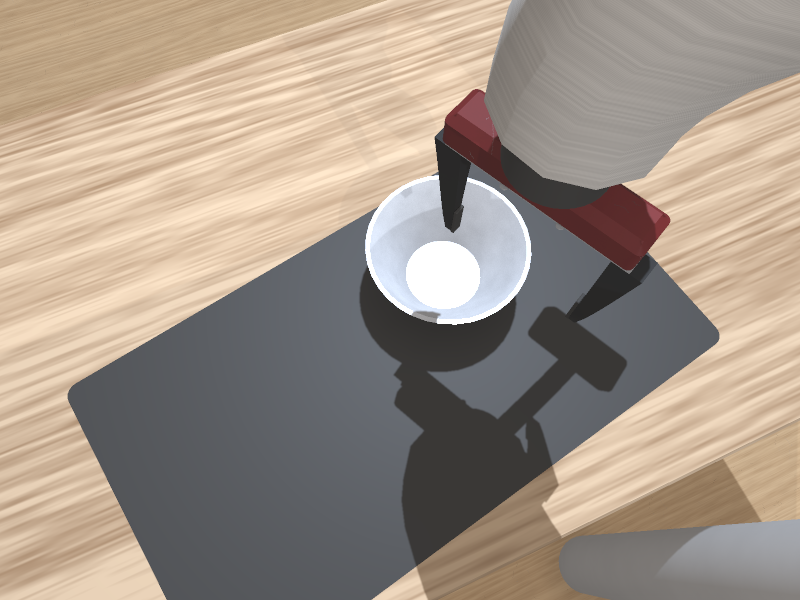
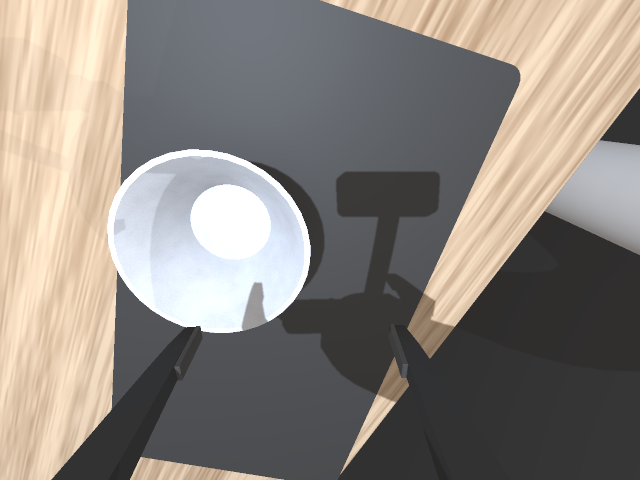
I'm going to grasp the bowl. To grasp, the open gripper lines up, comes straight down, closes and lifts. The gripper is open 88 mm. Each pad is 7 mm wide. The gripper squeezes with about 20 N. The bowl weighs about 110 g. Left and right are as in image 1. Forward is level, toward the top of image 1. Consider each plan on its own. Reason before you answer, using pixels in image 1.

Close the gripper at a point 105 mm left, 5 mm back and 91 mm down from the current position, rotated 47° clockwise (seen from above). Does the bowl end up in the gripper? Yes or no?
Open fingertips: (352, 271) and (354, 380)
Their height above the table: 25 mm
Way in: clear.
Between the pads: nothing. They close 8 mm to the side of it.
Answer: No

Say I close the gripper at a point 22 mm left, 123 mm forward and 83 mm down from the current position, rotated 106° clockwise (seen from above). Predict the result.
Open fingertips: (413, 200) and (500, 151)
Their height above the table: 33 mm
Way in: a finger hits the bowl at (413, 185).
Answer: A finger hits the bowl on the way in.
